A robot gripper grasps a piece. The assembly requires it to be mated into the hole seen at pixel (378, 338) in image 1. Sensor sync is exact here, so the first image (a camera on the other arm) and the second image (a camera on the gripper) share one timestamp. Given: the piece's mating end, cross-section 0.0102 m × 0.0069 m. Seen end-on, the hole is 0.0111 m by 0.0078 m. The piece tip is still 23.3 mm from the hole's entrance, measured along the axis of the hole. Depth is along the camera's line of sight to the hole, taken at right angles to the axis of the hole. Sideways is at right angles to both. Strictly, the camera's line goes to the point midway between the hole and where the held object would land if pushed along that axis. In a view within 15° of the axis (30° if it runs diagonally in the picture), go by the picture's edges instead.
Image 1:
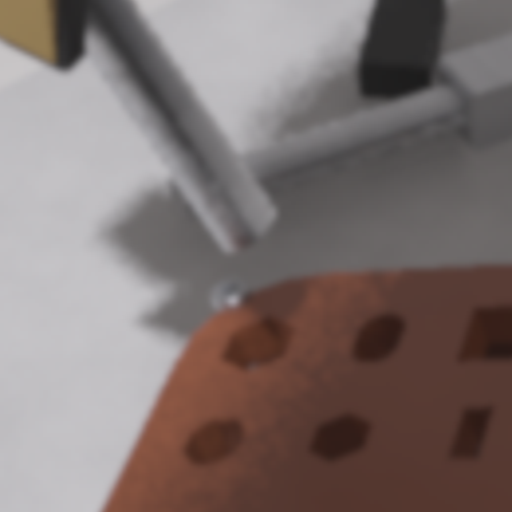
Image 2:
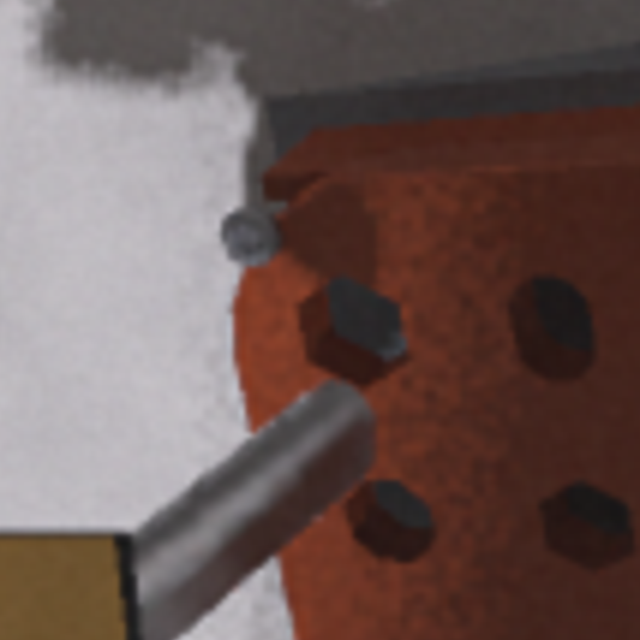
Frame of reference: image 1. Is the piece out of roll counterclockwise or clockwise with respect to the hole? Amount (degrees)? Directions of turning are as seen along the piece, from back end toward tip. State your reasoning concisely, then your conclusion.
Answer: Across its tip, its midline runs from (232,251) to (266,206)
Matched to the hole, that would run from (238,251) to (260,206)
So it's rolled about 14° clockwise
=> Clockwise, 14°

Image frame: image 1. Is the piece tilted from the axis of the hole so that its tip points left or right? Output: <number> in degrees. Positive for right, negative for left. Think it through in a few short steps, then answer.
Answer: Tip at (249,228)
30 mm back along its center line: (138,68)
If it were straight, that would be at (170,62)
The difference has a component of 31.7 px left
At about 7.45 px/mm, that's 31.7 / 7.45 = 4.3 mm
Its back end leans asin(4.3 / 30) = 8° that way, so its tip points right
=> 8

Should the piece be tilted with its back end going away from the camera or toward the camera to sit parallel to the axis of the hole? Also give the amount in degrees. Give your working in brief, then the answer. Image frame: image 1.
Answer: If it were straight, the piece would be seen about 56° from end-on
It's seen about 62° from end-on
Its back end leans 62 - 56 = 6° away from the camera, so its tip points toward the camera
=> Toward, 6°

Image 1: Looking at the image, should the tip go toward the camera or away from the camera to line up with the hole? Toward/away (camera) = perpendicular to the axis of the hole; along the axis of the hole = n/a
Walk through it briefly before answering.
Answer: Image 1: tip at (249,228), hole at (378,338)
Image 2: tip at (340,431), hole at (552,329)
Let g be the gap along the axis, d the offset away from image 1's camera, and s the offset to the right in image 1
s ≈ -10.7 mm
In image 1 it looks 22.3 mm out along the axis: 0.78 g + 0.62 d + 0.02 s = 22.3
In image 2 it looks -9.8 mm across the axis (right is positive): -0.95 d + 0.3 s = -9.8
Solving: g = 23.4 mm, d = 6.9 mm
=> Toward
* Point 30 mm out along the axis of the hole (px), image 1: (313,188)
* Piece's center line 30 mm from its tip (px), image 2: (150,588)
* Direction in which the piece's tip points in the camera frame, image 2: [0.62, -0.33, 0.71]
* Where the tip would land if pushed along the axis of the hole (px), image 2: (424,330)
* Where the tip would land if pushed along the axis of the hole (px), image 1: (303,340)
